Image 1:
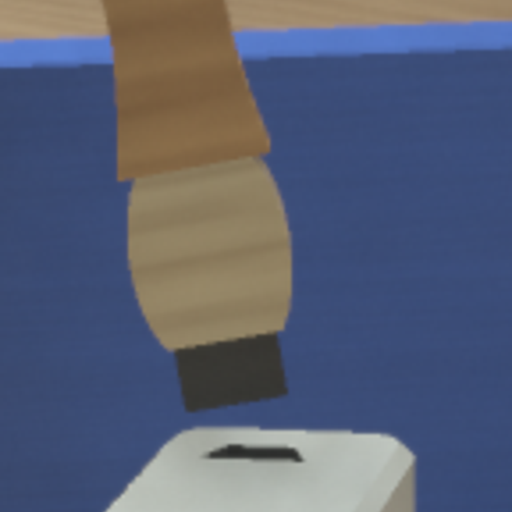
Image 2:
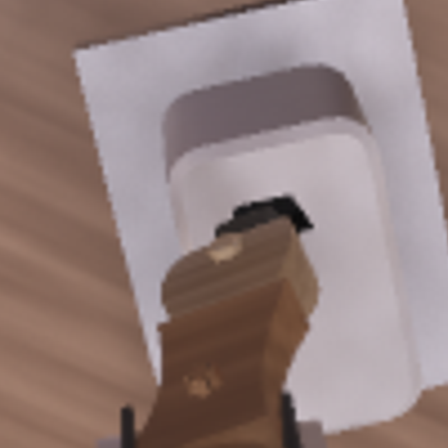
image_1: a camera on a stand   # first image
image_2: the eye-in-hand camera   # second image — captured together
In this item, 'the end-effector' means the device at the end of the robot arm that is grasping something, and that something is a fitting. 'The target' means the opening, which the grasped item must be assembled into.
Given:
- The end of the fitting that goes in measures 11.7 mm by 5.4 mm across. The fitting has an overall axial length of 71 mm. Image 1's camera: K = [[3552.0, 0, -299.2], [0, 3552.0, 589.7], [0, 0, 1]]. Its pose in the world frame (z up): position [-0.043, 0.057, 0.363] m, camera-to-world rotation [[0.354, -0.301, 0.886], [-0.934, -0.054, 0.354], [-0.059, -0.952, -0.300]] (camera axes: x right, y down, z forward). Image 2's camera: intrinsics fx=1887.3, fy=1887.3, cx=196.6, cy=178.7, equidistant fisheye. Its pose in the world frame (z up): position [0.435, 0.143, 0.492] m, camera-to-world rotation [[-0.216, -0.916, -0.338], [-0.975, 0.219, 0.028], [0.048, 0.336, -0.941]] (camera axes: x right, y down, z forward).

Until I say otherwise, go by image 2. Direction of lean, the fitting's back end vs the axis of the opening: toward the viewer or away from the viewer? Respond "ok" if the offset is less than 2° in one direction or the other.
ok

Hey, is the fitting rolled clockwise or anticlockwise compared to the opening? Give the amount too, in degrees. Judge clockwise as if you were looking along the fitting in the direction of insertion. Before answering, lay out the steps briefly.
Across its tip, its midline runs from [214, 244] to [288, 217]
Matched to the opening, that would run from [212, 237] to [291, 224]
So it's rolled about 12° anticlockwise
Final answer: 12° anticlockwise

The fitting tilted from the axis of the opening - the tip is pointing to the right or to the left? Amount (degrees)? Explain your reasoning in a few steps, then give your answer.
Tip at [251, 231]
50 mm back along its center line: [215, 418]
If it were straight, that would be at [286, 397]
The difference has a component of 73.2 px to the left
At about 9.2 px/mm, that's 73.2 / 9.2 = 8.0 mm
Its back end leans asin(8.0 / 50) = 9° that way, so its tip points to the right
Final answer: 9° right
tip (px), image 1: [237, 399]
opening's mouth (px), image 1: [256, 452]
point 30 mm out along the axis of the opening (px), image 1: [253, 192]
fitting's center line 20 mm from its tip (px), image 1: [206, 228]
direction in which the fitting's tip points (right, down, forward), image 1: [0.21, 0.94, 0.25]
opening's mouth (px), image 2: [267, 219]
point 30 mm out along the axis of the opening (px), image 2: [287, 307]
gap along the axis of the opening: 5.9 mm
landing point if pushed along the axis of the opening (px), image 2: [248, 215]
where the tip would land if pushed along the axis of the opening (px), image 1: [237, 449]

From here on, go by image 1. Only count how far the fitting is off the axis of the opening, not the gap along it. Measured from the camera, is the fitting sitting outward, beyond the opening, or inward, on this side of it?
Outward

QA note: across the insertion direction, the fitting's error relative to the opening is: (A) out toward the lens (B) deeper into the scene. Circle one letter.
B

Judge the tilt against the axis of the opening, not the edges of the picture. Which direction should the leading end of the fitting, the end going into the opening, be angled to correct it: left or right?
left
